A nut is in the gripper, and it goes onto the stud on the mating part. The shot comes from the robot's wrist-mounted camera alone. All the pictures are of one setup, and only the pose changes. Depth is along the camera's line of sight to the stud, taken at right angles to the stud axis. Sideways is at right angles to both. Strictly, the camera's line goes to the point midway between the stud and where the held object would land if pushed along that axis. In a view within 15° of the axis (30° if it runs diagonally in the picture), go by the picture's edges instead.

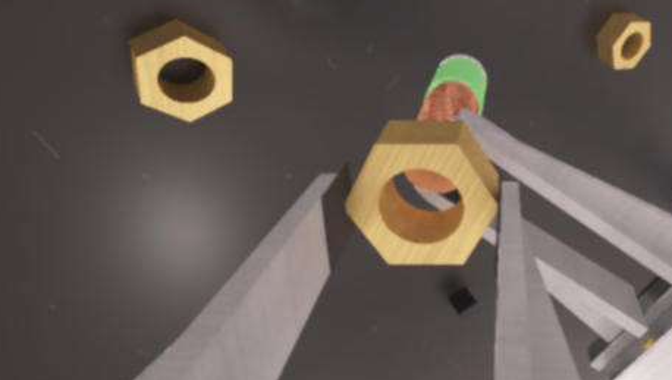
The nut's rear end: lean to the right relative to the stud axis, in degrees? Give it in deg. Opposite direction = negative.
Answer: 0
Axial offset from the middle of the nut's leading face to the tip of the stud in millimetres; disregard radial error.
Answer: 12 mm

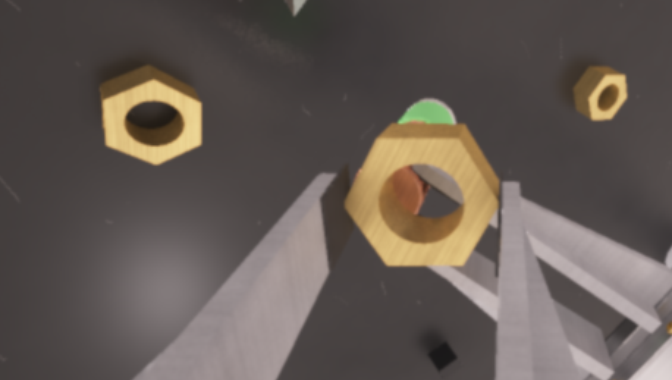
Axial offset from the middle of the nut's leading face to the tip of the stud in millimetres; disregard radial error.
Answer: 5 mm

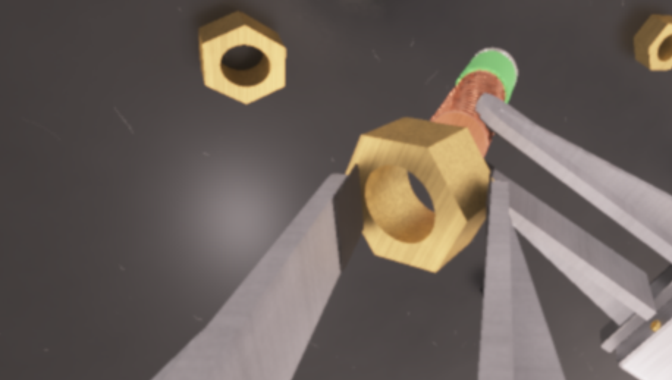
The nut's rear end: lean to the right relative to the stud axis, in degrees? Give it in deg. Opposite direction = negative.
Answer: -19
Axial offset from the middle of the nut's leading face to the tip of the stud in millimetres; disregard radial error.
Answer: 31 mm

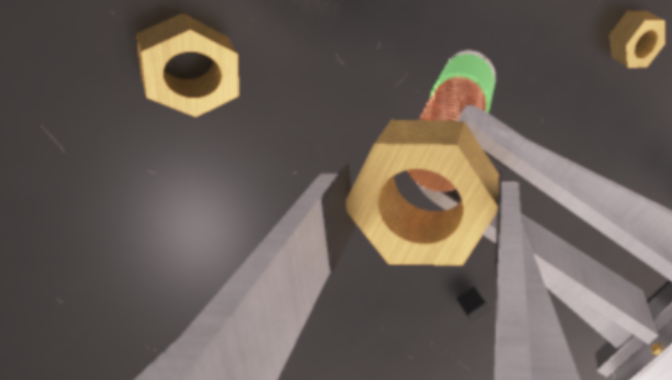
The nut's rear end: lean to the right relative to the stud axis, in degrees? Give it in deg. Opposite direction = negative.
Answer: 0
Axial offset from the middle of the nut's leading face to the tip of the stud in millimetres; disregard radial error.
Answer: 7 mm

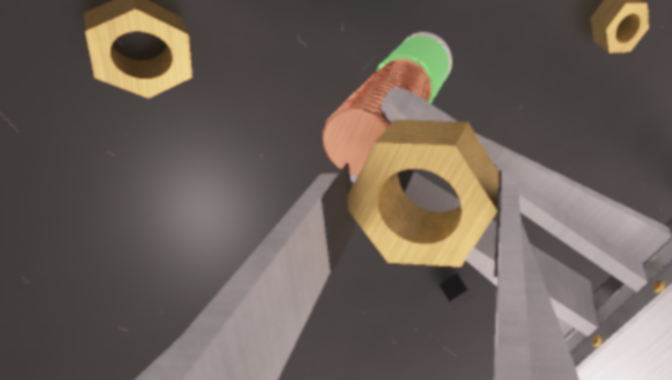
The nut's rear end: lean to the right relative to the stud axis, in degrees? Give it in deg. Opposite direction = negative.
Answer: -3
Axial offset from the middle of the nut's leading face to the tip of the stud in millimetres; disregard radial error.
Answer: 3 mm

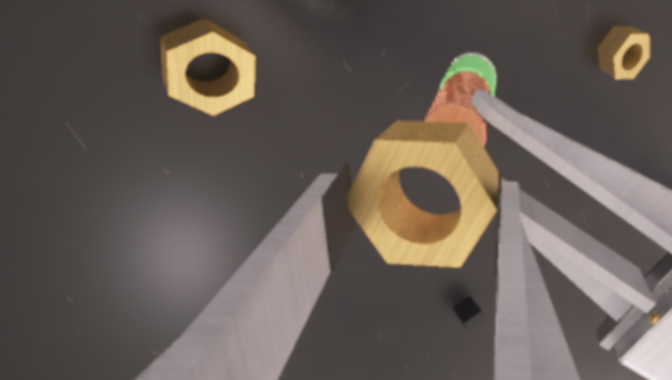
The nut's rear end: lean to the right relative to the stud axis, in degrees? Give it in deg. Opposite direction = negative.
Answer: -6
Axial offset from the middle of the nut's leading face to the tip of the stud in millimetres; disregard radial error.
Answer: 26 mm

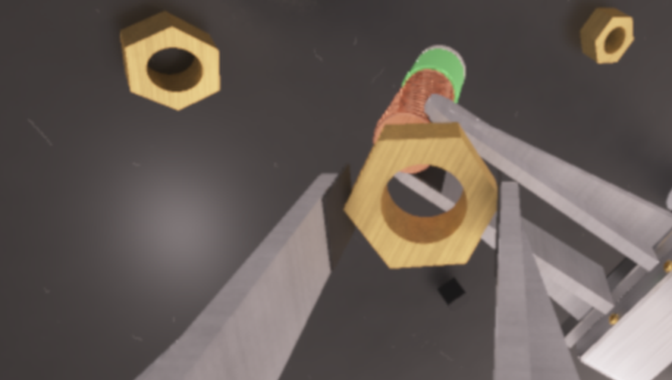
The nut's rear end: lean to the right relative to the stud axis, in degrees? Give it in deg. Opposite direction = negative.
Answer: +4
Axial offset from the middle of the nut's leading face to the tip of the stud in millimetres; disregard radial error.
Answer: 24 mm
